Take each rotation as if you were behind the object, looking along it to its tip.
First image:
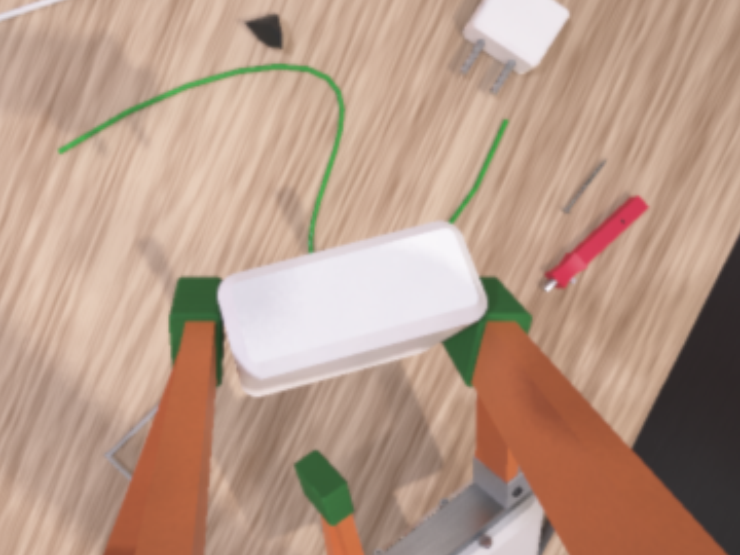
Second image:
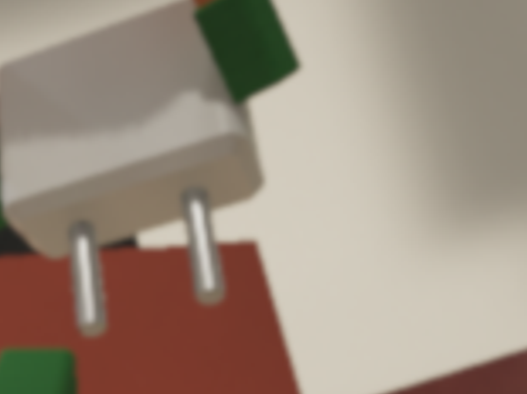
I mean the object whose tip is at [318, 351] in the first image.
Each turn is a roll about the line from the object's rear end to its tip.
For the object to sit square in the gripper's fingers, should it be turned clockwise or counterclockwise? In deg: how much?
15 degrees clockwise
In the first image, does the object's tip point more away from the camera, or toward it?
Away
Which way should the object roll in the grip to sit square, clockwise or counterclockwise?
Clockwise
